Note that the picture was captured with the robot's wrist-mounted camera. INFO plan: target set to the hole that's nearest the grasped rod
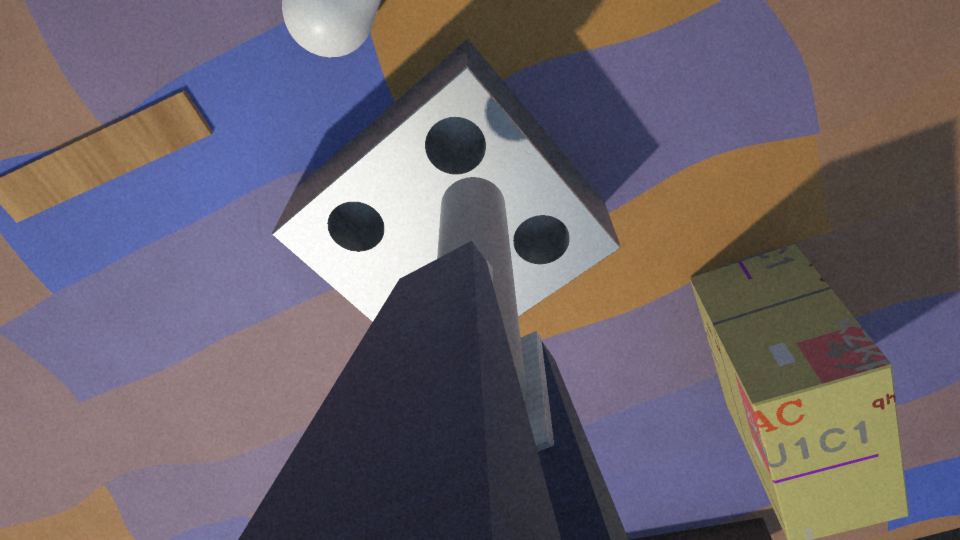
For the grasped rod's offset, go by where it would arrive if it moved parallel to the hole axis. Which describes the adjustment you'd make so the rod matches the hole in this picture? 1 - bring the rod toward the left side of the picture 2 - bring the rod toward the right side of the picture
1

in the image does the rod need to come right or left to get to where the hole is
left

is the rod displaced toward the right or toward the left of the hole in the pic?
toward the right

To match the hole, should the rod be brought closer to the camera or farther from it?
Closer

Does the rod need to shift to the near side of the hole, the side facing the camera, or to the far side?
near

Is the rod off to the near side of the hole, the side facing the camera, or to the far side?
far
